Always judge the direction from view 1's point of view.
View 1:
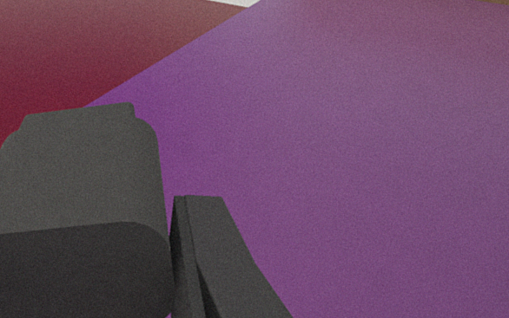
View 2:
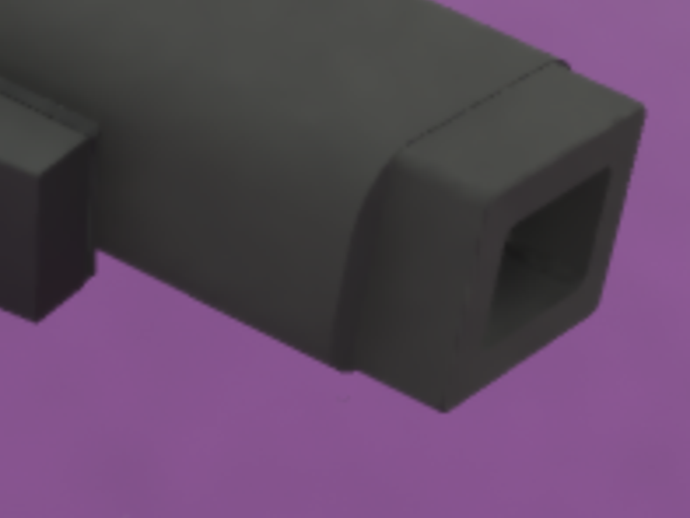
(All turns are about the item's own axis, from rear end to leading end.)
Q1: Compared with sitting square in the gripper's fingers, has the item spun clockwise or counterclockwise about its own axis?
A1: counterclockwise
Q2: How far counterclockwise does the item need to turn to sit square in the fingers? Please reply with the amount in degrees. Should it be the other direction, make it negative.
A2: -11
